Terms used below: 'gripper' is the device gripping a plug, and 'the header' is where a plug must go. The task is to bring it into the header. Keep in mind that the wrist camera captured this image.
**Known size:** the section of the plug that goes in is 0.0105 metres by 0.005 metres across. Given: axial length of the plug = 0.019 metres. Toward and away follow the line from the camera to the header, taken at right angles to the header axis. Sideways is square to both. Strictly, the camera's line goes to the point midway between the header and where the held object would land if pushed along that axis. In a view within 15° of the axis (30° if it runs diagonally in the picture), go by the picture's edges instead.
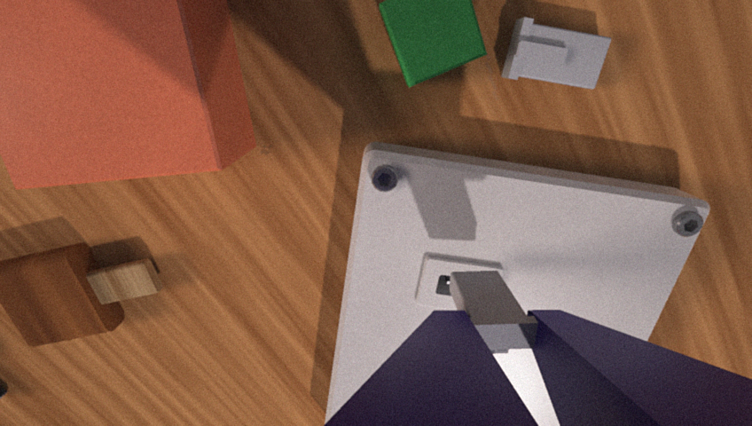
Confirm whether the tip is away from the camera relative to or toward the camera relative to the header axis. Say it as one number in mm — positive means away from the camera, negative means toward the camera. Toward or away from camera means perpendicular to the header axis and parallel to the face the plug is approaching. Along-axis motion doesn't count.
-5.0
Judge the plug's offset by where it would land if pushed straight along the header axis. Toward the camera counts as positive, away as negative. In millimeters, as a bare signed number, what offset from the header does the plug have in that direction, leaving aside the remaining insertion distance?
5.0
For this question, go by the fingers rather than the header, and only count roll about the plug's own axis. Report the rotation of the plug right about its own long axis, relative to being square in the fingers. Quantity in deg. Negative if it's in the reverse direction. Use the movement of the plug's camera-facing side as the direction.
0
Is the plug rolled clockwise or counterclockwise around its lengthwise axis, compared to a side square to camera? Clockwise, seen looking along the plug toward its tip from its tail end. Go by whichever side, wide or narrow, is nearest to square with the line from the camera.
clockwise
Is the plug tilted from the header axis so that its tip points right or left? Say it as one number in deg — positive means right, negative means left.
-3
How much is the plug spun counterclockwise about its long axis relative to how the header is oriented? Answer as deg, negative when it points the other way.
9
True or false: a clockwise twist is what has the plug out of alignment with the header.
False
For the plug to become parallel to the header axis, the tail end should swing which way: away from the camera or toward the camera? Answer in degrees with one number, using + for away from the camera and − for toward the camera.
-2
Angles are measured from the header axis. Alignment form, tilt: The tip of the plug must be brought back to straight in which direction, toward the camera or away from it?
The tip must be brought back 2° away from the camera.
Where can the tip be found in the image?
[473, 280]
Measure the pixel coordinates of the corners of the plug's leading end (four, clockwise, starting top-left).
[450, 271], [497, 269], [495, 289], [449, 290]
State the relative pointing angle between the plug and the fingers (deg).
3
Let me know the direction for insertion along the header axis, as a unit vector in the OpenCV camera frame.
[0.01, -0.36, 0.93]
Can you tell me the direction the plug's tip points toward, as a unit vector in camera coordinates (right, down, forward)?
[-0.05, -0.36, 0.93]
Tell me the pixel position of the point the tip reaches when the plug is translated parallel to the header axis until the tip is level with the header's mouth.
[467, 265]
